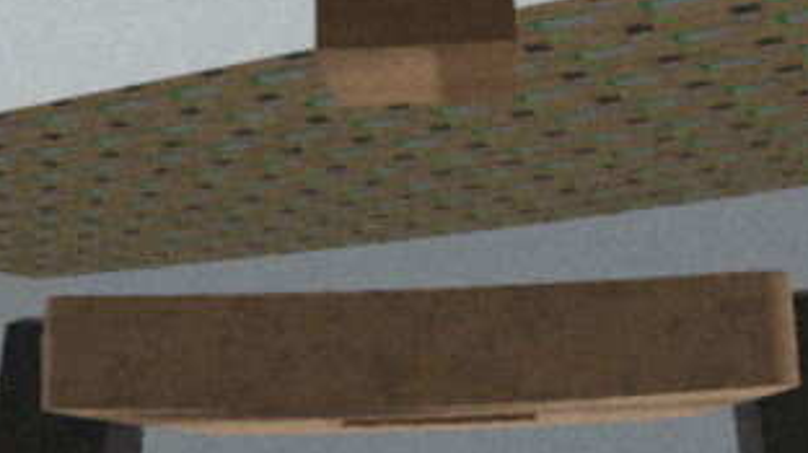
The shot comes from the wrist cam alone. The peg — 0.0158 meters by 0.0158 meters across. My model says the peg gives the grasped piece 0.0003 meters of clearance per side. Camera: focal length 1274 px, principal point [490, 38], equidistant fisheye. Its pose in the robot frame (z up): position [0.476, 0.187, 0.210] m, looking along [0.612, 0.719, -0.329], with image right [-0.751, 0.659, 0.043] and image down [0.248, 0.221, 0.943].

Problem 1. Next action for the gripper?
It's lined up and straight, so push it straight on.

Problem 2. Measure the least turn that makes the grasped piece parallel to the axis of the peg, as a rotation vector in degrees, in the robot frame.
[0, 0, 0]

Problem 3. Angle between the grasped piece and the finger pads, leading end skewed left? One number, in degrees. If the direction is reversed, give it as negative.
0

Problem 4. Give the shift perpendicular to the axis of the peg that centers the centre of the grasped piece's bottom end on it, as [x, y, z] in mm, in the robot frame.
[0.0, -0.1, 0.0]

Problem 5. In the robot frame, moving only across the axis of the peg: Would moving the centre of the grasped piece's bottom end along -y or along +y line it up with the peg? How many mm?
-y, 0.1 mm

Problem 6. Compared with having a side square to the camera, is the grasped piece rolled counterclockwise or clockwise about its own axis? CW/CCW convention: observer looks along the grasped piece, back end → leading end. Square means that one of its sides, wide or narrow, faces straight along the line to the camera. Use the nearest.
counterclockwise

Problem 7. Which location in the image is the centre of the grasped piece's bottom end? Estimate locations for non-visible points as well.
[430, 330]

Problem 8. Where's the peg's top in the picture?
[421, 76]

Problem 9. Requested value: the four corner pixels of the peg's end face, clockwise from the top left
[314, 50], [516, 41], [515, 99], [339, 106]

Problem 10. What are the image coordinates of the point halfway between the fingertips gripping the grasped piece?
[430, 331]

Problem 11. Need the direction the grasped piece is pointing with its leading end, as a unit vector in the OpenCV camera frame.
[-0.04, -0.94, 0.33]

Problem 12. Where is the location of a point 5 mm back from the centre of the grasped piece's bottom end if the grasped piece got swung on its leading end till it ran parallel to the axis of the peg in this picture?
[432, 392]

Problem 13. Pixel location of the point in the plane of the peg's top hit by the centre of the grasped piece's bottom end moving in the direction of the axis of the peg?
[422, 76]
